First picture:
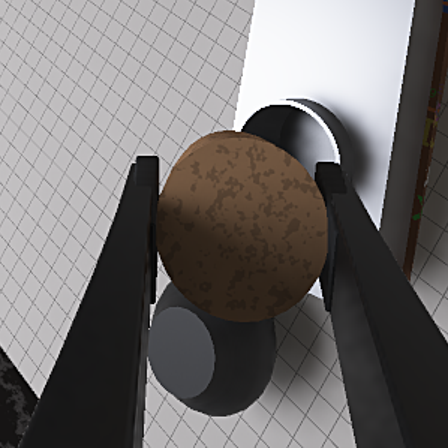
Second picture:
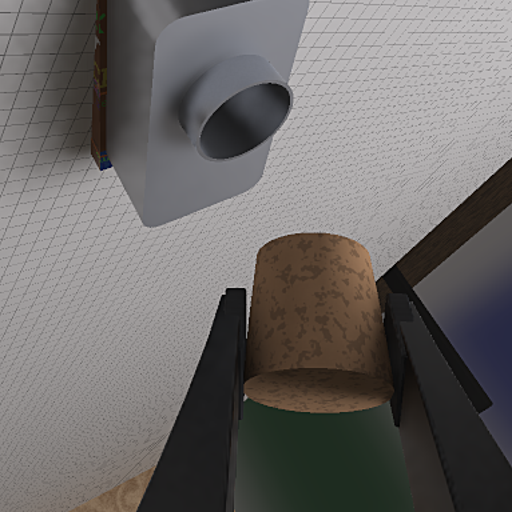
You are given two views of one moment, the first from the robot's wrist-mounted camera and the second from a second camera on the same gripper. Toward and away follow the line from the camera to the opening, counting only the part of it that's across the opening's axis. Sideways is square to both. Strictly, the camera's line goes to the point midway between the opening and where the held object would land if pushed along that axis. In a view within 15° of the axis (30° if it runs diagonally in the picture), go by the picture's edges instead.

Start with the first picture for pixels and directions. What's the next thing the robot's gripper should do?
Tilt the gripped bung's rear end 11° toward the top of the picture and 31° away from the viewer, pivoting on its leading end. Move the gripped bung 4.5 mm toward the top of the picture and 7.1 mm away from the viewer. Then guide it straight in.
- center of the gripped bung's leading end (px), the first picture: (230, 193)
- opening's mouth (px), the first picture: (283, 159)
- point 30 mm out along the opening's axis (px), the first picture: (237, 171)
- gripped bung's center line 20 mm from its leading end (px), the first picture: (236, 212)
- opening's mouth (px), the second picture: (246, 122)
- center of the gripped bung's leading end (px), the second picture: (312, 259)
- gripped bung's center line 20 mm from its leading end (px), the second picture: (315, 337)
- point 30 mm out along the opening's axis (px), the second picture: (299, 194)
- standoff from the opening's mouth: 48.7 mm
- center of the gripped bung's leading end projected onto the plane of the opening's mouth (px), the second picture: (223, 130)
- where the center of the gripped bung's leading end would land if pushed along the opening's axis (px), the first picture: (309, 168)
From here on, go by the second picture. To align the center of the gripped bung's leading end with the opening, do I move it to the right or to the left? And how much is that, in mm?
right, 7.2 mm
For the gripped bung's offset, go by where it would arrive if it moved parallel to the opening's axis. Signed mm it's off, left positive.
7.2 mm
